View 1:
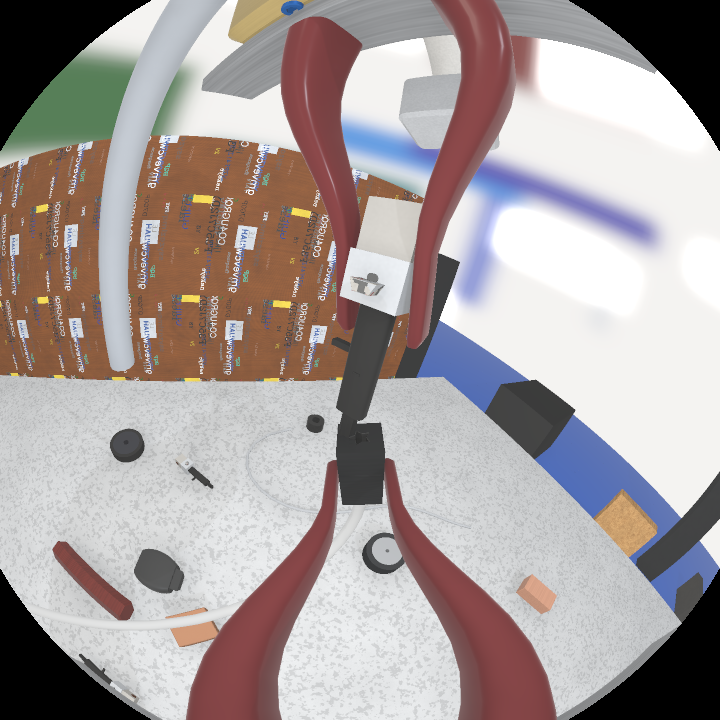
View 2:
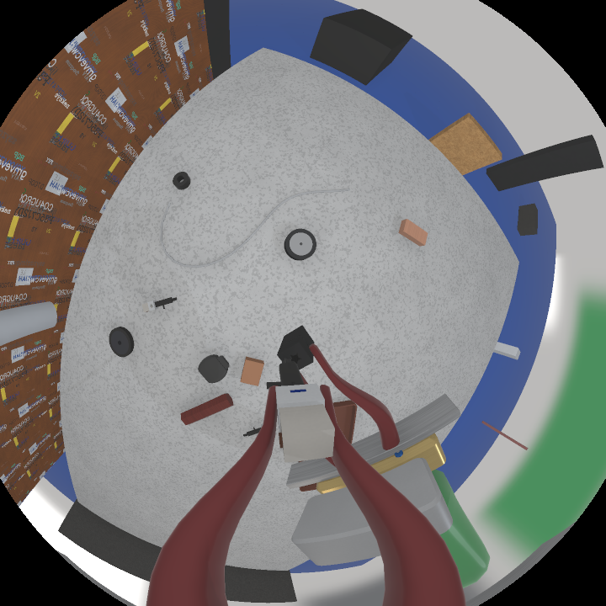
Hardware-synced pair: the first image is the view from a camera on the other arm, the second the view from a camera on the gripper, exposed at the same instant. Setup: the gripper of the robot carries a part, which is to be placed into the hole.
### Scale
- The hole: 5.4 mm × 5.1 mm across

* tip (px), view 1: x=345, y=433
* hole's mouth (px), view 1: x=360, y=437
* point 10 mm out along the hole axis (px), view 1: x=359, y=406
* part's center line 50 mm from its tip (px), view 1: x=398, y=233
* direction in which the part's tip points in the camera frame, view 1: [-0.23, 0.88, 0.41]
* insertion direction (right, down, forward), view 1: [0.02, 0.91, 0.41]
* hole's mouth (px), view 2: x=295, y=358
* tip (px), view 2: x=286, y=361
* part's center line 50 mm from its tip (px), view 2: x=304, y=431
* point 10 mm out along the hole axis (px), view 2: x=292, y=369
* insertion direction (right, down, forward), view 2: [0.06, -0.23, 0.97]
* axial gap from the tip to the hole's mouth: 0.7 mm
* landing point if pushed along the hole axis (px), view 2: x=286, y=360
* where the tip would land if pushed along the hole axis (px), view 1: x=345, y=434

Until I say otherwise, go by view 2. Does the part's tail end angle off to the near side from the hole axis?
yes

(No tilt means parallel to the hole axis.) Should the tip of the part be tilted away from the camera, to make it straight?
No

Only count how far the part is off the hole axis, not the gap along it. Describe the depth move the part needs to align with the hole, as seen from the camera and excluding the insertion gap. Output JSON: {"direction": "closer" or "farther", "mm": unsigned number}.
{"direction": "closer", "mm": 2.0}

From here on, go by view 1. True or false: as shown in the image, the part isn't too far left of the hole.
False

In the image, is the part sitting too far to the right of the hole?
No
